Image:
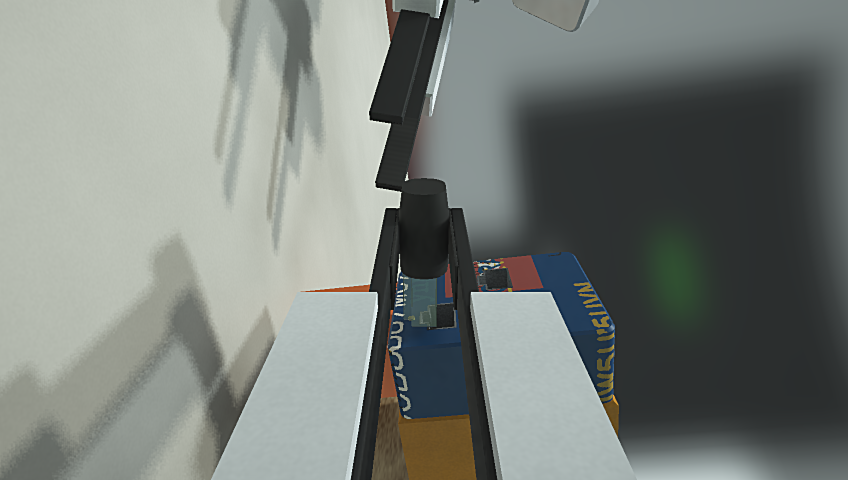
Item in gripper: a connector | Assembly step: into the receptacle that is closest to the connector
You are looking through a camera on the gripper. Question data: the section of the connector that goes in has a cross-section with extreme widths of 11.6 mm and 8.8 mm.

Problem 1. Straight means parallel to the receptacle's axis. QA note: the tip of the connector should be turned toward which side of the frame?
Right
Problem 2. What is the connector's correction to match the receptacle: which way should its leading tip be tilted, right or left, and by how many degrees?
Right, 7 degrees
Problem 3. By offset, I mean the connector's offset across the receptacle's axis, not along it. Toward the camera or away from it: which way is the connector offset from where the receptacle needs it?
Toward
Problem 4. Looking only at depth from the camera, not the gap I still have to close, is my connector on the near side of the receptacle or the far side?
It's on the near side.
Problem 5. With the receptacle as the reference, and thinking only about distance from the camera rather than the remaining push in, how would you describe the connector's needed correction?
Further from the camera
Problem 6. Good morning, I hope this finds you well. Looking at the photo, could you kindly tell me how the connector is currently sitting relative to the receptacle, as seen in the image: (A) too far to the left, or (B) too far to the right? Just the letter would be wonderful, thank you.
A
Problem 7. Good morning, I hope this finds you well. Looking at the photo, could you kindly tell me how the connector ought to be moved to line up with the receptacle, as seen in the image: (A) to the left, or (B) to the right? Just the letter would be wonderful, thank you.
B
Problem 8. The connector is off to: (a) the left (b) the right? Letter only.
a
